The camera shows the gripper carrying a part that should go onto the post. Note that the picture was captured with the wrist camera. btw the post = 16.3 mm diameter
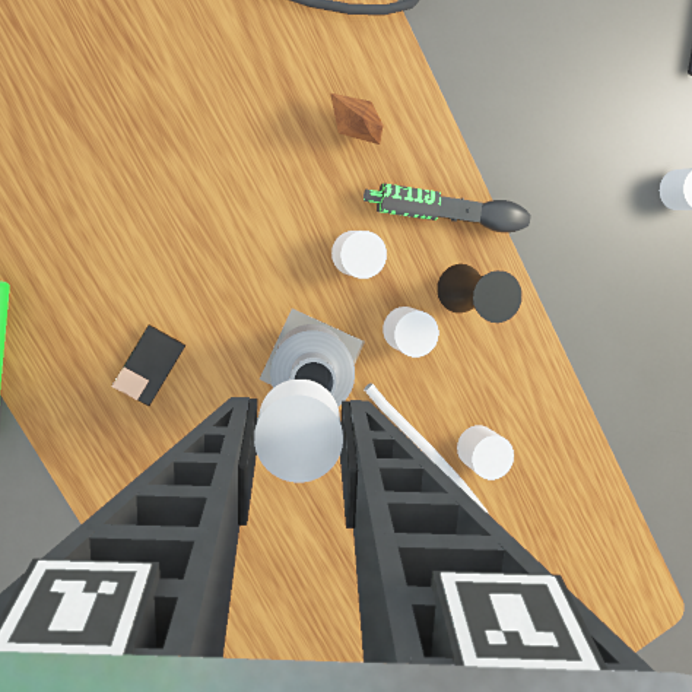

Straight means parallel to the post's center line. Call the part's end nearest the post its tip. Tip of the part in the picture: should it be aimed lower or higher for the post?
lower

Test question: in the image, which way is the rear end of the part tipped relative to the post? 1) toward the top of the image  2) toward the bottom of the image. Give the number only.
2

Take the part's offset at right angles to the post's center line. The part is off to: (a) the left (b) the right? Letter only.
a
